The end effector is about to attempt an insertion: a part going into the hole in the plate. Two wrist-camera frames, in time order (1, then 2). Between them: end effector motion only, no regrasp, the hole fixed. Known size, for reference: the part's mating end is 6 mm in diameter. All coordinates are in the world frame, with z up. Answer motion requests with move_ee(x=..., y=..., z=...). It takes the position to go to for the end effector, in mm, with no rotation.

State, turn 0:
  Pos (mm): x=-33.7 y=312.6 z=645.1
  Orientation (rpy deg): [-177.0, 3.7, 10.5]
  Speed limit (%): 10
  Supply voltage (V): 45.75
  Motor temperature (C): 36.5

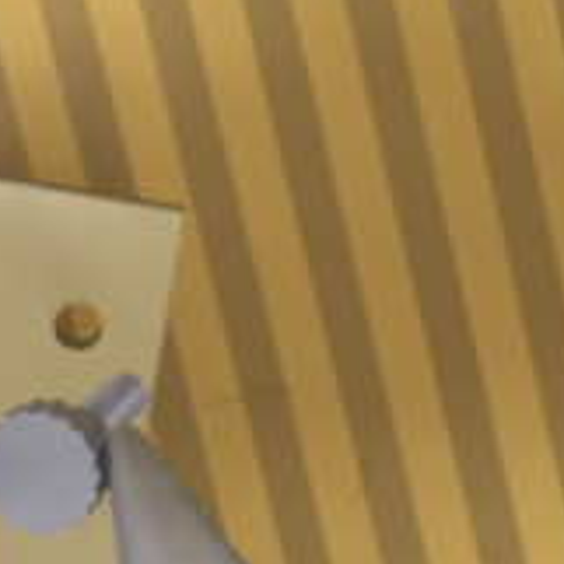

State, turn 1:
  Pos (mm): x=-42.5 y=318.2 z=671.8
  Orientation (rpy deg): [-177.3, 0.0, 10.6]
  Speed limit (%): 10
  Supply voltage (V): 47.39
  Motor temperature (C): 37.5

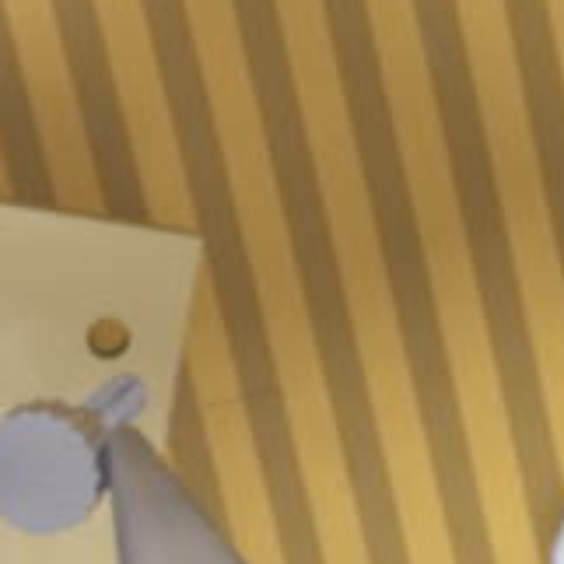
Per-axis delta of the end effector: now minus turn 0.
x=-8.8 y=5.6 z=26.7
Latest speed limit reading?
10%
